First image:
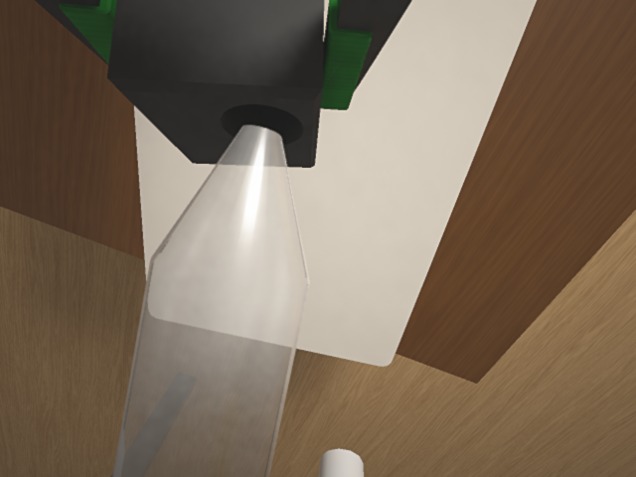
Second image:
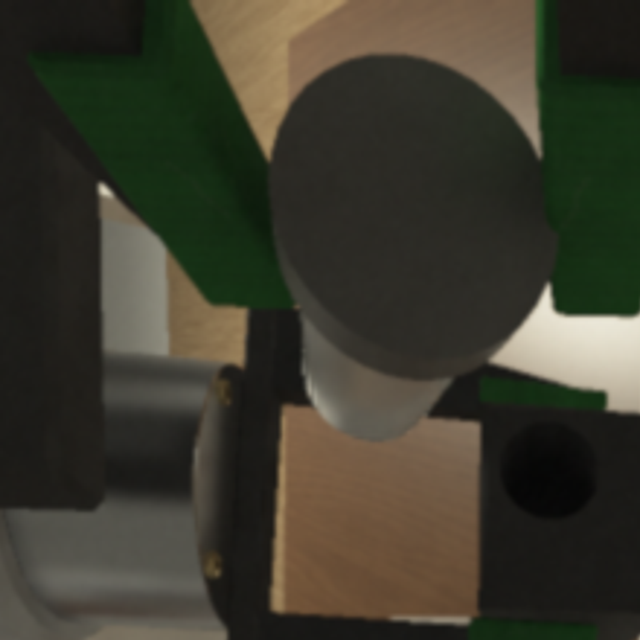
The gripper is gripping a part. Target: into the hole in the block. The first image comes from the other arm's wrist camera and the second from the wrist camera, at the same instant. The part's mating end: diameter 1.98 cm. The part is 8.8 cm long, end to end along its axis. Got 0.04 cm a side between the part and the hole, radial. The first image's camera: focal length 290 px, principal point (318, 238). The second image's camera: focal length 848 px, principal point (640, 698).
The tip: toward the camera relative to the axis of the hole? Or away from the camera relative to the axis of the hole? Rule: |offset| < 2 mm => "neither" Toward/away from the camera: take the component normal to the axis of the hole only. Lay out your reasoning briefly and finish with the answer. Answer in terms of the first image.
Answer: The first image: tip at (262, 132), hole at (263, 128)
The second image: tip at (364, 397), hole at (549, 470)
Let g be the gap along the axis, d the offset away from the first image's camera, and s the offset to the right in the first image
s ≈ -0.1 mm
In the first image it looks 0.6 mm out along the axis: 0.89 g + 0.46 d = 0.6
In the second image it looks -35.0 mm across the axis (right is positive): 1.0 d - 0.05 s = -35.0
Solving: g = 18.8 mm, d = -35.0 mm
So: Toward
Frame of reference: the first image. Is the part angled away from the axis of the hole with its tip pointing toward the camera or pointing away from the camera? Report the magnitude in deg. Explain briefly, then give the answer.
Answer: If it were straight, the part would be seen about 63° from end-on
It's seen about 76° from end-on
Its rear end leans 76 - 63 = 13° away from the camera, so its tip points toward the camera
So: 13° toward
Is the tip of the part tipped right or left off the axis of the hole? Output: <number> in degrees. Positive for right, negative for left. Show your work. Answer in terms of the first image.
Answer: Tip at (262, 132)
30 mm back along its center line: (219, 355)
If it were straight, that would be at (250, 379)
The difference has a component of 35.3 px left
At about 8.32 px/mm, that's 35.3 / 8.32 = 4.2 mm
Its rear end leans asin(4.2 / 30) = 8° that way, so its tip points right
So: +8
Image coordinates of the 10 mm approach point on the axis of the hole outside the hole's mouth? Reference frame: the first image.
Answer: (261, 165)
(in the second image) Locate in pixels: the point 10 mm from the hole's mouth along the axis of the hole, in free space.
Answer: (553, 455)
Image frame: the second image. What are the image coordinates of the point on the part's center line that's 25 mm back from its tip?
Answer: (373, 368)
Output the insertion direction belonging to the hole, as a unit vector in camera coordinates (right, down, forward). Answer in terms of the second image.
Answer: [-0.17, 0.03, 0.98]
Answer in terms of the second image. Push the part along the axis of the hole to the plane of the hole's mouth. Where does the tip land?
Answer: (378, 433)
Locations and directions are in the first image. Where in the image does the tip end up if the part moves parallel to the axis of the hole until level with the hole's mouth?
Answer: (268, 2)
